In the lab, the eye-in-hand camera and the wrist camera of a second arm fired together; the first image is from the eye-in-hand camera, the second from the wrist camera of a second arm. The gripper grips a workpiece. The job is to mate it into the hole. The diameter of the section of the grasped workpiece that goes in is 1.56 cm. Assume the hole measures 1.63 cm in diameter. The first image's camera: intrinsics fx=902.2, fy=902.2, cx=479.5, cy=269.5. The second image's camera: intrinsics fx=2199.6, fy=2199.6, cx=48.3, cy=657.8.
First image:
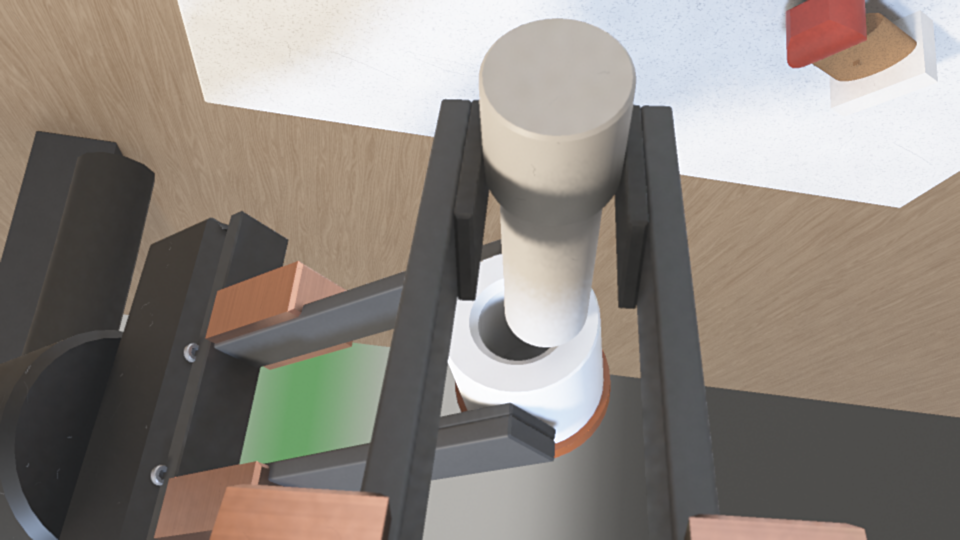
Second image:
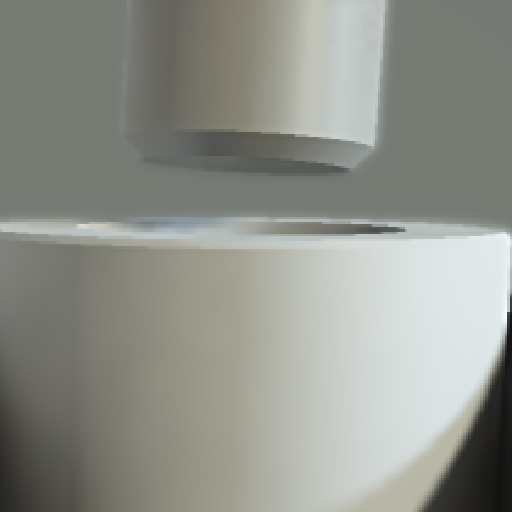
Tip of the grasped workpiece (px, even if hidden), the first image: (546, 311)
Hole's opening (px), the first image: (518, 319)
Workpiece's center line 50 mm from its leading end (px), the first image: (553, 160)
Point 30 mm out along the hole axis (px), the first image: (500, 235)
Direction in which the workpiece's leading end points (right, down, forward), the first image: [0.04, 0.47, 0.88]
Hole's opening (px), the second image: (240, 227)
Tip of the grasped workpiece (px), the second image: (245, 165)
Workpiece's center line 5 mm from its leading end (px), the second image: (250, 81)
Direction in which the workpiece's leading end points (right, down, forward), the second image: [-0.06, 0.99, 0.15]
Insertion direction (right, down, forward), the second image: [-0.01, 0.97, 0.24]
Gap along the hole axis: 3.5 mm
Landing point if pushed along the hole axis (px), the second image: (243, 223)
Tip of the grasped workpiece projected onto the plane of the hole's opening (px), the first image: (547, 320)
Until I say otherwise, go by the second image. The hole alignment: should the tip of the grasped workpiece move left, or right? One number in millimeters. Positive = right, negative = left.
-0.2
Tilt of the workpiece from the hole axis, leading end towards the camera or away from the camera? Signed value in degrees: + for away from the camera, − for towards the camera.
-5
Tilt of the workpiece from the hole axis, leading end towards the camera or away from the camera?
Towards
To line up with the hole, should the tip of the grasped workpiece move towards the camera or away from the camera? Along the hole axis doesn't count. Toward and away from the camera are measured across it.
Towards
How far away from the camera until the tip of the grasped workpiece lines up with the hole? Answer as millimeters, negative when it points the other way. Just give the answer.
-5.6
